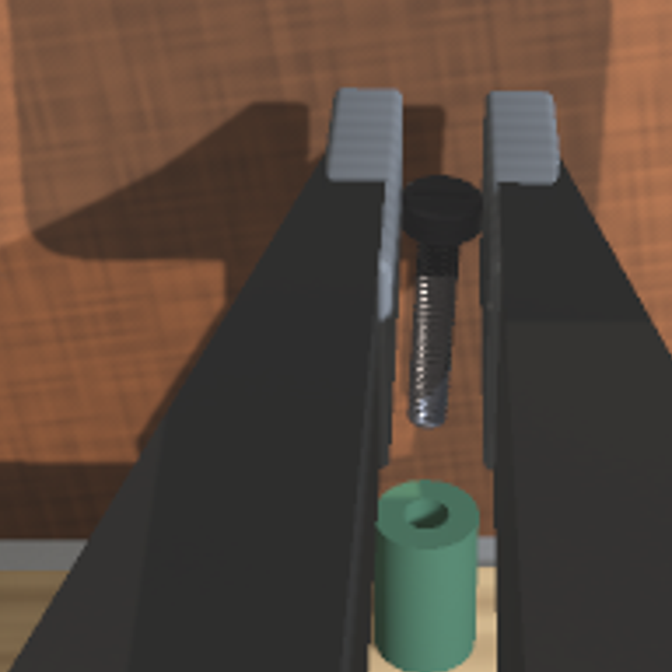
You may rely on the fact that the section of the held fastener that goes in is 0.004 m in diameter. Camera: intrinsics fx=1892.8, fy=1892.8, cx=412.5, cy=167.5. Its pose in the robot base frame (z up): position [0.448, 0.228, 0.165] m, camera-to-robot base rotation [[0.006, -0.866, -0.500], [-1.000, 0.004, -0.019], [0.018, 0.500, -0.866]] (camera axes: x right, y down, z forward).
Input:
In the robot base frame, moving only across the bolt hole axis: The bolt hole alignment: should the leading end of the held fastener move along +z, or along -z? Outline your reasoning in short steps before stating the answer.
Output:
Move right ≈ 0.1 mm, along [0.00, -1.00, 0.03]
Move farther from the camera ≈ -1.4 mm, along [0.00, -0.03, -1.00]
z: 0.1 × 0.03 + -1.4 × -1.0 = 1.4 mm
Final answer: +z
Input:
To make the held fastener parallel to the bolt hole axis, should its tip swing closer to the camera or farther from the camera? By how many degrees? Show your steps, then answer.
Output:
If it were straight, the held fastener would be seen about 52° from end-on
It's seen about 52° from end-on
Its rear end leans 52 - 52 = 0°
Final answer: 0 deg
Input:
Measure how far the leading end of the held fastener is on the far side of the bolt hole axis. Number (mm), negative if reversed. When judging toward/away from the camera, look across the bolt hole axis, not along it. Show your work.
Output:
Tip at (426, 416), bolt hole at (426, 513)
Gap along the axis ≈ 10.9 mm
Pushed straight in, it lands at (425, 504)
Its miss has a component of 9.5 px farther from the camera
Scale that way ≈ 6.6 px/mm
Offset = 9.5 / 6.6 = 1.4 mm
Final answer: 1.4
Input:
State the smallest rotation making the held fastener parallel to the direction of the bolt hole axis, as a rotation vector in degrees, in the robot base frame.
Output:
[0, 1, 3]
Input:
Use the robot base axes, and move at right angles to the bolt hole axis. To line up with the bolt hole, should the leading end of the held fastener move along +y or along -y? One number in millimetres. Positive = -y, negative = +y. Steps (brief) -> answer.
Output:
Move right ≈ 0.1 mm, along [0.00, -1.00, 0.03]
Move farther from the camera ≈ -1.4 mm, along [0.00, -0.03, -1.00]
y: 0.1 × -1.0 + -1.4 × -0.03 = -0.1 mm
Final answer: 0.1
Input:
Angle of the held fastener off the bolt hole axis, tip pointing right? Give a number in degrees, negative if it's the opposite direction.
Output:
-3
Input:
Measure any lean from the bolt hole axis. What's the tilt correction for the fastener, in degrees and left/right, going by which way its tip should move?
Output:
3° right
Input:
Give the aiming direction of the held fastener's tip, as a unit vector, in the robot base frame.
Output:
[-1.00, 0.05, -0.02]
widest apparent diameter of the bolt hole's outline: 45 px
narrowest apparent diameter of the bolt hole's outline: 30 px
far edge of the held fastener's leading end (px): (426, 404)
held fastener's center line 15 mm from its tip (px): (435, 289)
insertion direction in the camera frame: [-0.01, 0.87, 0.50]
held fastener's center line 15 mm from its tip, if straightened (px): (428, 287)
